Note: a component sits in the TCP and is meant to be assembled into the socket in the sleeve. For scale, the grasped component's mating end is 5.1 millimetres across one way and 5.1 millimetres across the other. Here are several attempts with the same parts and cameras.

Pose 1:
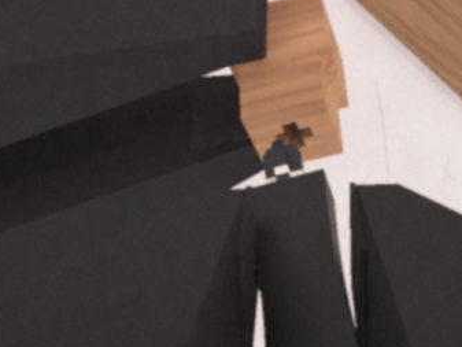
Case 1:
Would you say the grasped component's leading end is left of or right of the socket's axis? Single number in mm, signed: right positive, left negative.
-1.9
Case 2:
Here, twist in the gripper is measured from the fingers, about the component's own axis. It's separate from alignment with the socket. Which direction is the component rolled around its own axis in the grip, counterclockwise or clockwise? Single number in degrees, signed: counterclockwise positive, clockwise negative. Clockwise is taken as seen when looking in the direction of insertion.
12
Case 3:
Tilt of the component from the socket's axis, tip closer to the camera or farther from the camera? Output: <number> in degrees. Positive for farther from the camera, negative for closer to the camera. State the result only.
1
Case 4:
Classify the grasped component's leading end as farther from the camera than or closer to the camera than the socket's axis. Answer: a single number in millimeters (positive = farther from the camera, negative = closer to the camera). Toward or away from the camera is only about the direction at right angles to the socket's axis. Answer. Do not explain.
-5.6
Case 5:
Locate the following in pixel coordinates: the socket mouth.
x=293, y=136
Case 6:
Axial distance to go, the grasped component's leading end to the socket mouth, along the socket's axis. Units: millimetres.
7.5 mm

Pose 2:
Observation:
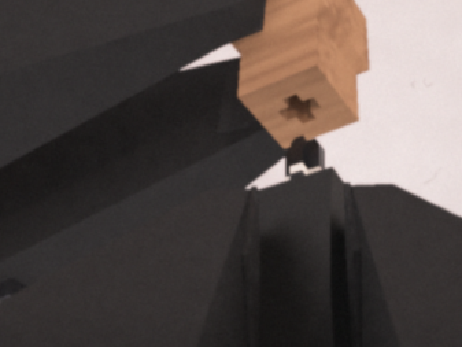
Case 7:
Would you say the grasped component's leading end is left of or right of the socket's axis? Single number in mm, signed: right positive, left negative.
0.8
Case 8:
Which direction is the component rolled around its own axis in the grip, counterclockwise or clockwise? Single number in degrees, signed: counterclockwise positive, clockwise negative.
25
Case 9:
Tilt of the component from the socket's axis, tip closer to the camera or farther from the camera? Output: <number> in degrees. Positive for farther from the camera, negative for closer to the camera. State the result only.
0
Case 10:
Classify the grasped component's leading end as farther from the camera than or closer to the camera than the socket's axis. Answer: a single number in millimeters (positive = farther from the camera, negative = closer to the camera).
1.9
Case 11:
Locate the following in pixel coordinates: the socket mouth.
x=299, y=109
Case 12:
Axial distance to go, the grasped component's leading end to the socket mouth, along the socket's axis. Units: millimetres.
4.8 mm

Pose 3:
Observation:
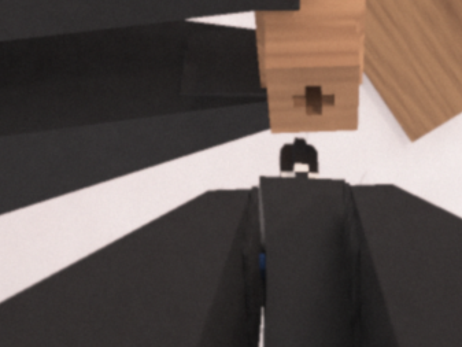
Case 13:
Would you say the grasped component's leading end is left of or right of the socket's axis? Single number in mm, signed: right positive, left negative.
-2.4
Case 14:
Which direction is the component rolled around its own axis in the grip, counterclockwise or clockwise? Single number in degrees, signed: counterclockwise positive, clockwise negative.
-8
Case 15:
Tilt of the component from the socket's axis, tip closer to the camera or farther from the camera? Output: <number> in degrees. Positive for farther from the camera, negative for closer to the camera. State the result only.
0
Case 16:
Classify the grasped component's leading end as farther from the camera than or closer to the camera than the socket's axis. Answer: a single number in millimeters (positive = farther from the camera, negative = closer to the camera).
4.8
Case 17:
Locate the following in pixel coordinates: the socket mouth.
x=313, y=100
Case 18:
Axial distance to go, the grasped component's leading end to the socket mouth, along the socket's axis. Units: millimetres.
3.8 mm

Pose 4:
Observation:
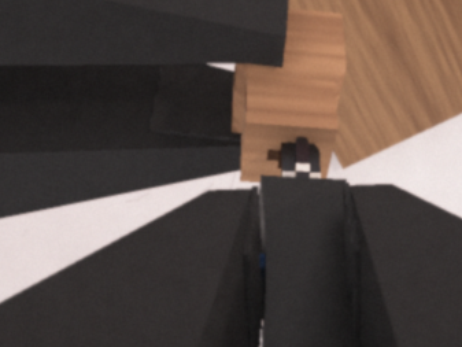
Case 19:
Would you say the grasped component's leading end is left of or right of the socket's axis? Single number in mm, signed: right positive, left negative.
1.8
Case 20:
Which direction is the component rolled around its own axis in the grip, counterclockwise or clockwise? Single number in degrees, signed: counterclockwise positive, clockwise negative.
-7
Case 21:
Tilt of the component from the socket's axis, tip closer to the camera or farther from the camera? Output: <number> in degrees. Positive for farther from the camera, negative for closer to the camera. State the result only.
0
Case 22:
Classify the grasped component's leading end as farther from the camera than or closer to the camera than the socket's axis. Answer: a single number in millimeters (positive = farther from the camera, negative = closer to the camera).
-2.3
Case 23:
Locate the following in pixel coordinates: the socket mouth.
x=287, y=156
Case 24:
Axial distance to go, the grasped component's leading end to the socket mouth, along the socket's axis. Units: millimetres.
0.1 mm

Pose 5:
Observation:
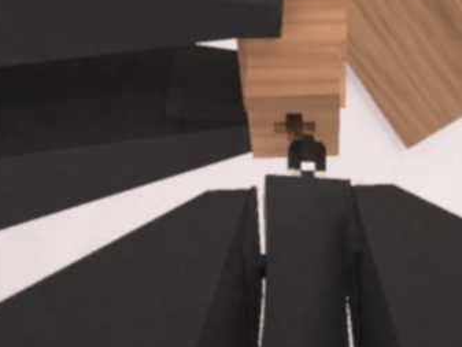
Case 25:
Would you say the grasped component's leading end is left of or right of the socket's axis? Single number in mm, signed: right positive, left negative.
1.6
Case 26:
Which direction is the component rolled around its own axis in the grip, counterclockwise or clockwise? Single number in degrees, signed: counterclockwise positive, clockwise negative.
-6
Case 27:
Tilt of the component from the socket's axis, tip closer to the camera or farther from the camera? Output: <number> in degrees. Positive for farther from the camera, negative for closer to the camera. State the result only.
-2
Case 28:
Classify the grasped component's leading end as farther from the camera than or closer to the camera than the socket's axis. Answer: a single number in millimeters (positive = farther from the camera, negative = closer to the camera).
1.3
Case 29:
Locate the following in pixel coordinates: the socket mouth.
x=294, y=127
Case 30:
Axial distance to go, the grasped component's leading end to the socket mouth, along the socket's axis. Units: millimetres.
1.7 mm

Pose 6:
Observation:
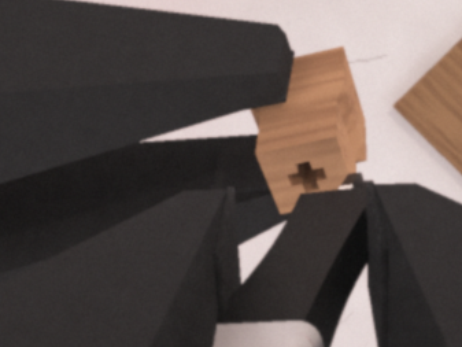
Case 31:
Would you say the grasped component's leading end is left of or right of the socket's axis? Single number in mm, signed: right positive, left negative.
7.7
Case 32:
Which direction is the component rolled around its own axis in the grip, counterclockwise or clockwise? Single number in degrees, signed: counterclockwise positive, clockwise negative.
13
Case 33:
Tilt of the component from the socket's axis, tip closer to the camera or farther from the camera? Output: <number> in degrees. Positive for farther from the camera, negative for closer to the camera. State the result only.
13
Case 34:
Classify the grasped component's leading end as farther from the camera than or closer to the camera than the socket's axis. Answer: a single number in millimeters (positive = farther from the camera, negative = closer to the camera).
-3.7
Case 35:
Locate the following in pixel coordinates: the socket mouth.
x=307, y=176
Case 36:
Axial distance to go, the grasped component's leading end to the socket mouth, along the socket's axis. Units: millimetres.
6.2 mm

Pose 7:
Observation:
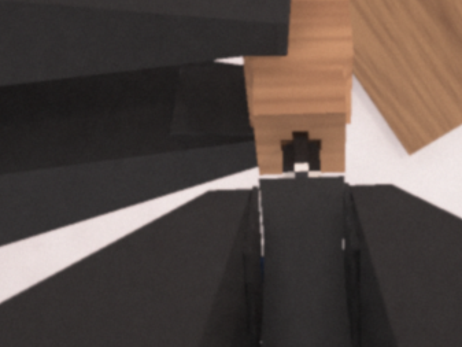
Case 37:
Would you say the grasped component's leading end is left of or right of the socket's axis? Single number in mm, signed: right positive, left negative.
0.0
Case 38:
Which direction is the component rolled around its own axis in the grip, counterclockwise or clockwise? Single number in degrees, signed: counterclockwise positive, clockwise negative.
0
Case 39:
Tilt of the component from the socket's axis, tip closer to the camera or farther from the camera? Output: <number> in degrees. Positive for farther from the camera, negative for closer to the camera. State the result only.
0
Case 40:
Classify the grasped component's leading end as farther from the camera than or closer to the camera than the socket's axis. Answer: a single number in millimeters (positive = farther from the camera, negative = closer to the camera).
0.0
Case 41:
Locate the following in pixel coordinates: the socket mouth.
x=301, y=145
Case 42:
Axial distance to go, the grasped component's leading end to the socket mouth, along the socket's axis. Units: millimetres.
0.1 mm

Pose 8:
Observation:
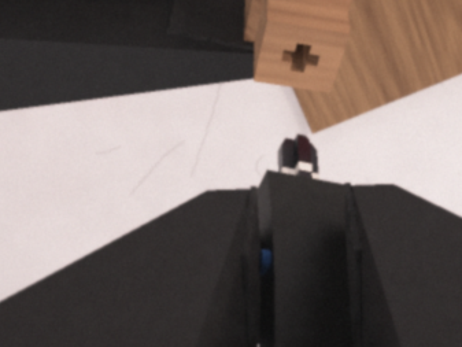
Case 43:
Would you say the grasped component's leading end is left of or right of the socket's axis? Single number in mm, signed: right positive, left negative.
-0.8
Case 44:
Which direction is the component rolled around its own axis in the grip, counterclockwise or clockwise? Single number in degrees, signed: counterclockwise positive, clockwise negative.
-21
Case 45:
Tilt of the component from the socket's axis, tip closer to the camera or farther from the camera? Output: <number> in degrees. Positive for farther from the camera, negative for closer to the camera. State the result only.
-2
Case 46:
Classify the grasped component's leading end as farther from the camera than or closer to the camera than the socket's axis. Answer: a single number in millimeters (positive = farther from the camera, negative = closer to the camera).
-1.1
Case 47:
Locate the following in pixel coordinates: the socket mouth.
x=300, y=58
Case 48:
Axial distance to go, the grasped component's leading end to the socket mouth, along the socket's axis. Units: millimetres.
18.1 mm
